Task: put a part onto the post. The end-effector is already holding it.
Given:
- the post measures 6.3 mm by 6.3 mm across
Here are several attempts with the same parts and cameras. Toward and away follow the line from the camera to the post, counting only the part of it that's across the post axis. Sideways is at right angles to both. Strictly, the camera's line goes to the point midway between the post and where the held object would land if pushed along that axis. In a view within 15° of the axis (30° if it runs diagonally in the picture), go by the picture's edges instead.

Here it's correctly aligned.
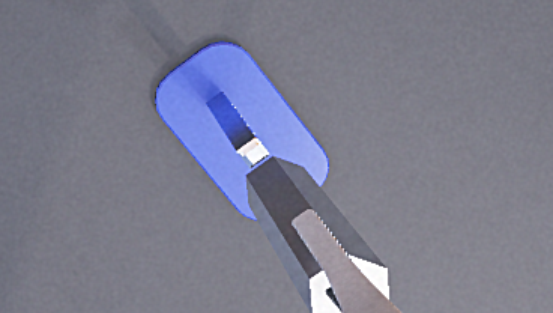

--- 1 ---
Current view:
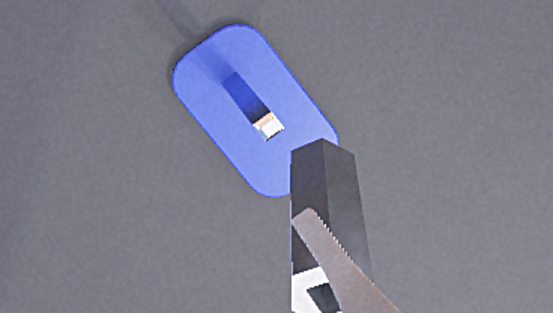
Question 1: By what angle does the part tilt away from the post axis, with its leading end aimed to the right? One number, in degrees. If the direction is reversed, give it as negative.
17
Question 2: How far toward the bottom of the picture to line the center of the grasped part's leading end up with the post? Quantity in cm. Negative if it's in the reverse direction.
0.2
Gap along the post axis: 2.9 cm

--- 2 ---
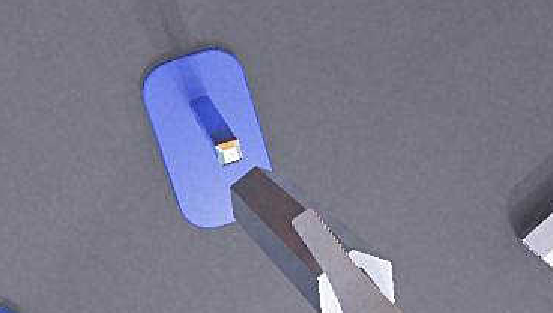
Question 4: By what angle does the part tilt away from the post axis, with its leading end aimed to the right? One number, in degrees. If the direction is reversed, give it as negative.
-8
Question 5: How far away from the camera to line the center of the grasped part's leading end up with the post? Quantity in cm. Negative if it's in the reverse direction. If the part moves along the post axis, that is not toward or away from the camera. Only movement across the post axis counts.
0.1
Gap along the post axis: 2.7 cm

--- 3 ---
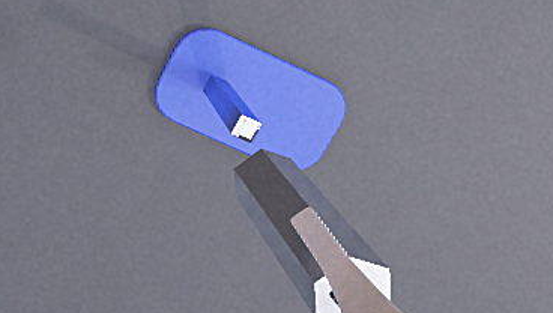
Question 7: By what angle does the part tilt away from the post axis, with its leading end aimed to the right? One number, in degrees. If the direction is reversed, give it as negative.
-5
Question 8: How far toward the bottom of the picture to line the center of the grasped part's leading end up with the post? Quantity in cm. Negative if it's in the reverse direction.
0.0
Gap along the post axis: 2.9 cm

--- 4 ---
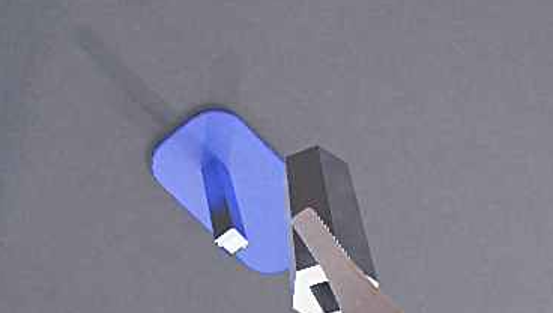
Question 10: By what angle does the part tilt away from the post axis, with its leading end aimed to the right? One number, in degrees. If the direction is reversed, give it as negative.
8
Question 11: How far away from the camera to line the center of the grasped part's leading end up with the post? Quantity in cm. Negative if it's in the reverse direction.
2.1
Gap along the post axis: 1.0 cm
